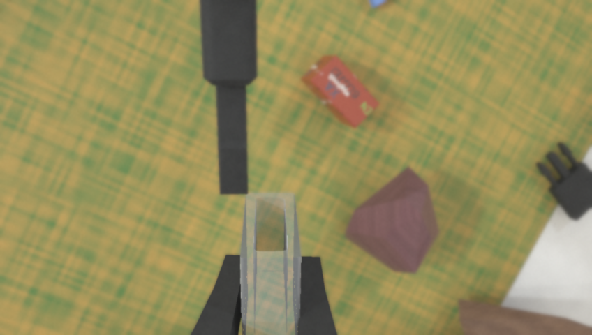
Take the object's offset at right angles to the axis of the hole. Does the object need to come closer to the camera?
No.
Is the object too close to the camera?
Yes.
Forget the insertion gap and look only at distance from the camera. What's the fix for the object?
Move it away from the camera.
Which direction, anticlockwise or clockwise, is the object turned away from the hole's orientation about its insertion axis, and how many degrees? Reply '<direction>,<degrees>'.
anticlockwise,2
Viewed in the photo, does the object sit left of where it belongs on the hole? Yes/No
Yes
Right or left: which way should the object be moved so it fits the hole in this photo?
right
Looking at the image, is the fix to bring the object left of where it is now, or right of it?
The fix is to bring it right.
